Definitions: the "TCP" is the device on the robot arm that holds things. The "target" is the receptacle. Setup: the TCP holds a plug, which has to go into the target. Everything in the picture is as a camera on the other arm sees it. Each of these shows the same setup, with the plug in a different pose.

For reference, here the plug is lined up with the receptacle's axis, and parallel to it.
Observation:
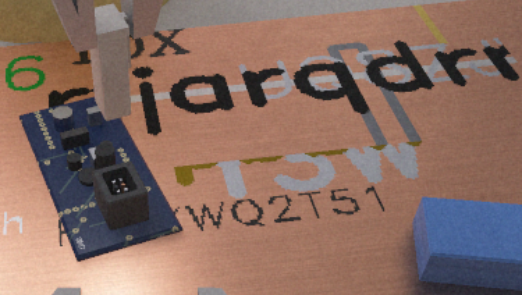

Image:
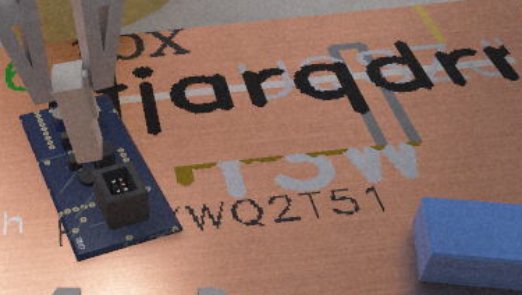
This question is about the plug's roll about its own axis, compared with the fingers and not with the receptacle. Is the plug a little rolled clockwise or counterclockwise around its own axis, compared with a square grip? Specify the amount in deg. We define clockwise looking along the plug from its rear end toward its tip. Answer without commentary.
Clockwise, 18 deg
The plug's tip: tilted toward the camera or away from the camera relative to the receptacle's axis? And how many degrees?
Away, 2 deg
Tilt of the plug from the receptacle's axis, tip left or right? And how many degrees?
Right, 8 deg
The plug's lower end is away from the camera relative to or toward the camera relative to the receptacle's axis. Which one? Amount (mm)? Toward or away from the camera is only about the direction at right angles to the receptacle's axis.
Away, 1 mm
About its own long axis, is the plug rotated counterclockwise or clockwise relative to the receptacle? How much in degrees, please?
Clockwise, 18 deg
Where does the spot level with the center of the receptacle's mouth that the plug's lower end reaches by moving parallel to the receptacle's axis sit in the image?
(93, 180)
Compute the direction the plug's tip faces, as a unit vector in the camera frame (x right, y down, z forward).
[0.18, 0.59, 0.78]

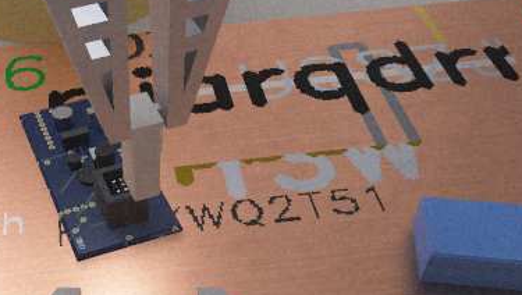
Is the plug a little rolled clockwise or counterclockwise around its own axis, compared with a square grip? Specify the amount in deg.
0 deg
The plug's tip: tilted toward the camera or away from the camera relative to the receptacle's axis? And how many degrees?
Away, 3 deg
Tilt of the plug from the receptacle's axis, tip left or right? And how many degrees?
Left, 1 deg
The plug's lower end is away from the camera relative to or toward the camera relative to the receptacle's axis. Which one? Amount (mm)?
Toward, 14 mm
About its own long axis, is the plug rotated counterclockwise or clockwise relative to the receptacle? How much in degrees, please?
0 deg
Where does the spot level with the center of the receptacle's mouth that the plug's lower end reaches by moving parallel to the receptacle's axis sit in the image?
(143, 217)
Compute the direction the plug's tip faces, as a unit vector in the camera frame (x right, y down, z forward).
[0.03, 0.60, 0.80]

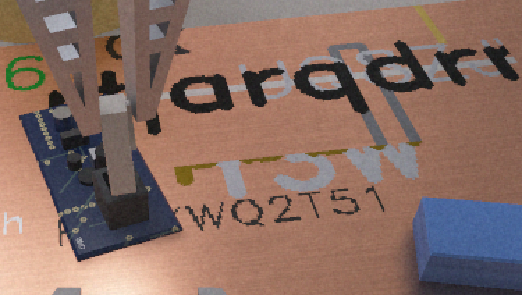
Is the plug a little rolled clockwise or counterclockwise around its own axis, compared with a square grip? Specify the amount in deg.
Clockwise, 14 deg
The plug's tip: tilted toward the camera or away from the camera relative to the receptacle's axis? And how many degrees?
Toward, 11 deg
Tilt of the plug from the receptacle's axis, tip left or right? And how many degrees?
Right, 3 deg
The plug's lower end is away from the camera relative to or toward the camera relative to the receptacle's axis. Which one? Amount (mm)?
Toward, 3 mm
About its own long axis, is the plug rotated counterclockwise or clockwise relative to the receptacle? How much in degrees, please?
Clockwise, 14 deg
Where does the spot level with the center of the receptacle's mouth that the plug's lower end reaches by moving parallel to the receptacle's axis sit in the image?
(123, 188)
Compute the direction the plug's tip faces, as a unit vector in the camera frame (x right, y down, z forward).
[0.12, 0.77, 0.63]

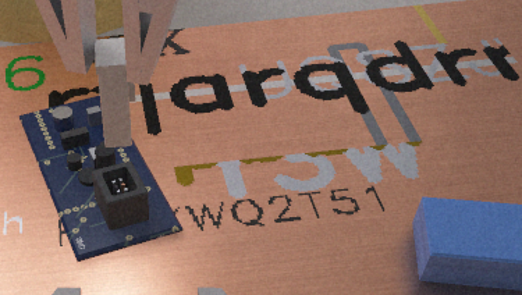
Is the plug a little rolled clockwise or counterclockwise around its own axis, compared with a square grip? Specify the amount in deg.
Counterclockwise, 20 deg
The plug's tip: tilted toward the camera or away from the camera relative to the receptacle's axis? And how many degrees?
0 deg
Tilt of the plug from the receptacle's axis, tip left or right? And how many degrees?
0 deg
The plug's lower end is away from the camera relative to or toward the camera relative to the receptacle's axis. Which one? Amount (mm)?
Toward, 3 mm
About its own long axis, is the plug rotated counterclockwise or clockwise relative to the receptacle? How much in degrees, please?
Clockwise, 16 deg
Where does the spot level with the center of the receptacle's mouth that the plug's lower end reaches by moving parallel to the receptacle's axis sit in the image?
(122, 188)
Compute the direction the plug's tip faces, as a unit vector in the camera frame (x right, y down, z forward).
[0.05, 0.64, 0.77]

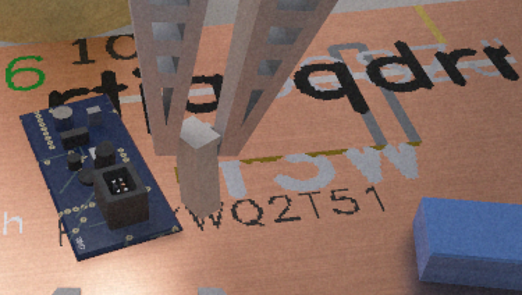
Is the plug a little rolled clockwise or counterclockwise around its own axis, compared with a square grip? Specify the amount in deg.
Counterclockwise, 27 deg
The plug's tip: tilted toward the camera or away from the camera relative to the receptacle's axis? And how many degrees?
Toward, 1 deg
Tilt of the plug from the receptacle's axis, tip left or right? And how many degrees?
Right, 5 deg
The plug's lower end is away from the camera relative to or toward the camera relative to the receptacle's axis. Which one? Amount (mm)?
Toward, 11 mm
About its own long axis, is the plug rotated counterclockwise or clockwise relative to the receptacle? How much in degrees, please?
Counterclockwise, 14 deg
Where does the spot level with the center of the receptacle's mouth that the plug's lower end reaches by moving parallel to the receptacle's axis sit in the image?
(200, 207)
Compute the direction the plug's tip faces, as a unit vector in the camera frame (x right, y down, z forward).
[0.14, 0.65, 0.75]

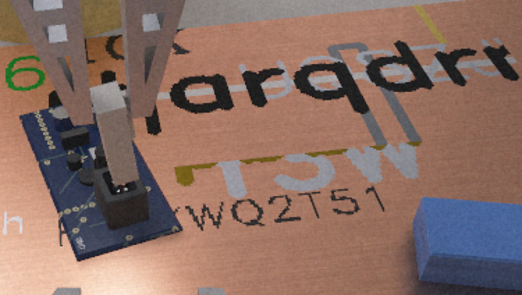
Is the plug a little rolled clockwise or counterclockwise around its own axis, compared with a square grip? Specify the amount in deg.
Counterclockwise, 5 deg
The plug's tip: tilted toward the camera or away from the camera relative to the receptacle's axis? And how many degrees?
0 deg
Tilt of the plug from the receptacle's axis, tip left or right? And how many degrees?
Right, 6 deg
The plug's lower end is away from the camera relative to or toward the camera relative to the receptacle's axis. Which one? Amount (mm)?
Toward, 4 mm
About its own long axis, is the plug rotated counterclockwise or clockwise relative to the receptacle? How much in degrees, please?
Clockwise, 6 deg
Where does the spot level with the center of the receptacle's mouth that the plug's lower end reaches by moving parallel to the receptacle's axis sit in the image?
(124, 191)
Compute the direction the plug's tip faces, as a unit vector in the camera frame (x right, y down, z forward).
[0.16, 0.62, 0.77]

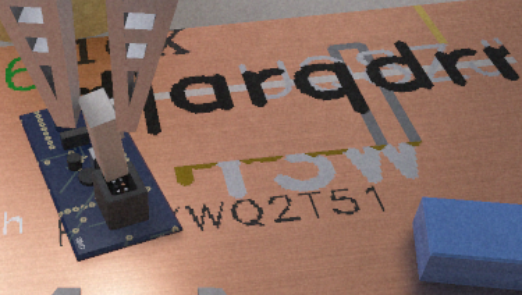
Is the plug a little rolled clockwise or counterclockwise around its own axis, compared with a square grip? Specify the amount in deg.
Counterclockwise, 29 deg
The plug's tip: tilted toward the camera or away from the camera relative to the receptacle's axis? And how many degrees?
Away, 11 deg
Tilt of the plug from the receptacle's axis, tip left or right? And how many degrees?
Right, 6 deg
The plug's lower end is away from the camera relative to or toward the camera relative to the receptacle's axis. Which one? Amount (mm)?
Away, 5 mm
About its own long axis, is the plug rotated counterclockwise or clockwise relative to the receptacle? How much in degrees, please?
0 deg
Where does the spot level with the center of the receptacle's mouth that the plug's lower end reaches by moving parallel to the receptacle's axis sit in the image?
(112, 169)
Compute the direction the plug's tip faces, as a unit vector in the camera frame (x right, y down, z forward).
[0.14, 0.47, 0.87]
